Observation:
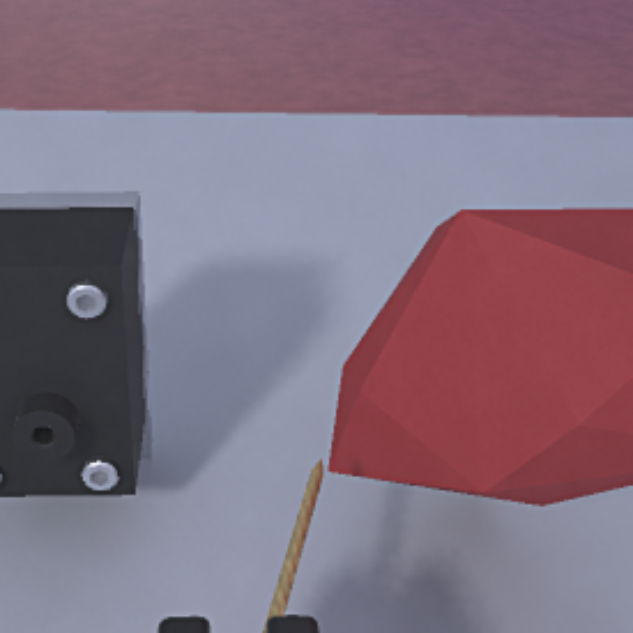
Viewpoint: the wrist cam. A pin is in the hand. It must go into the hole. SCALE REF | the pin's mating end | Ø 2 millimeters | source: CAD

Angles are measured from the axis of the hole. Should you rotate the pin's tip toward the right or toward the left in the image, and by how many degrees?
Toward the left, 16.6°
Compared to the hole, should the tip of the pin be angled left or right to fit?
Left.
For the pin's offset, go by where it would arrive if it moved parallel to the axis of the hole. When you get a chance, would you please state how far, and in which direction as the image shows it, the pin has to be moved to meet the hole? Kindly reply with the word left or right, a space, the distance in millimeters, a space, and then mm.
left 44.2 mm
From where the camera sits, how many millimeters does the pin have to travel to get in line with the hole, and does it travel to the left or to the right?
44.2 mm, to the left
